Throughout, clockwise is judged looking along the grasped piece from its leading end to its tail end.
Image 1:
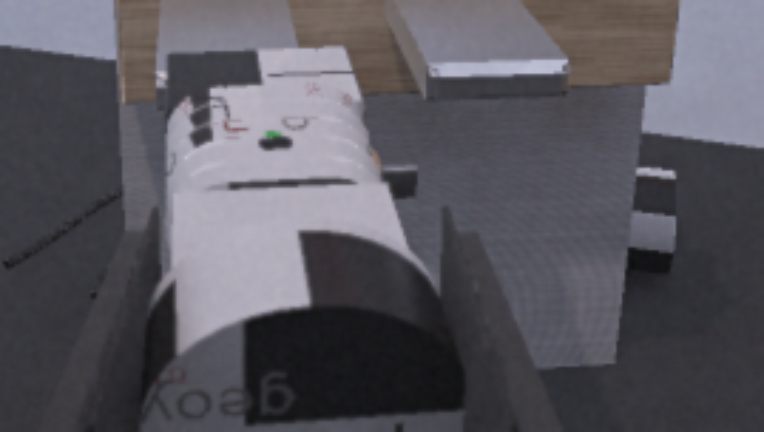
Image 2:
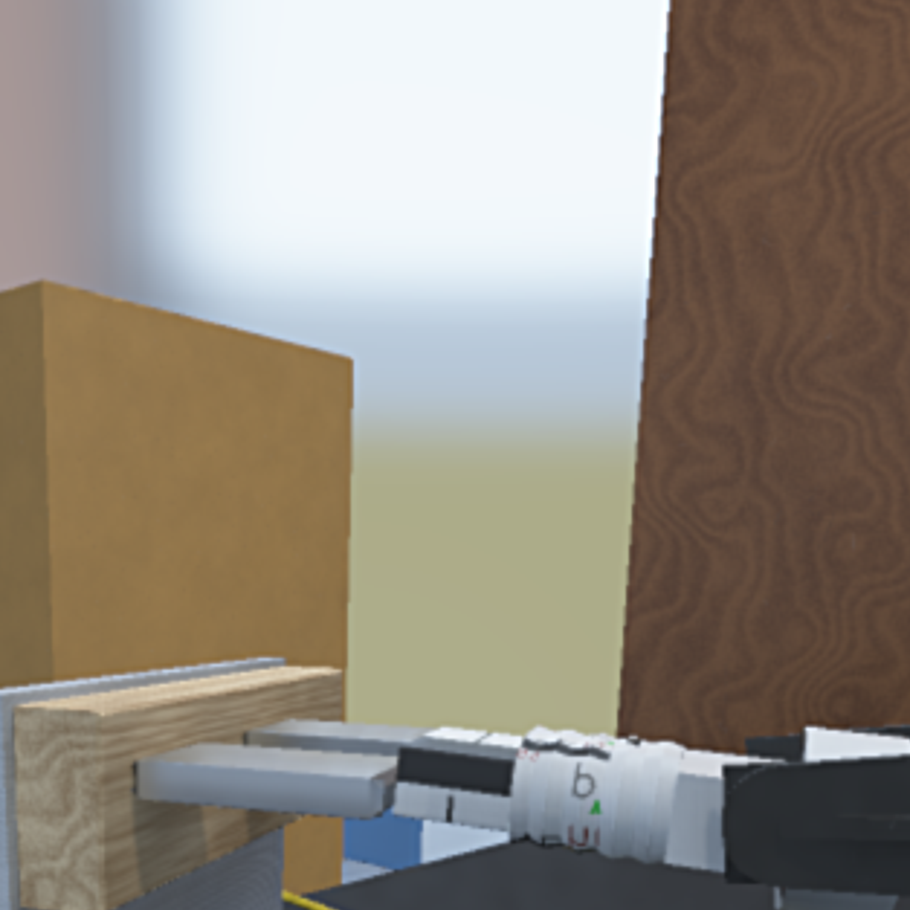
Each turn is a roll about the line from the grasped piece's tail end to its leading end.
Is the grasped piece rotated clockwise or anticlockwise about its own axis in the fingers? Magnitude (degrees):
Anticlockwise, 0.7 degrees
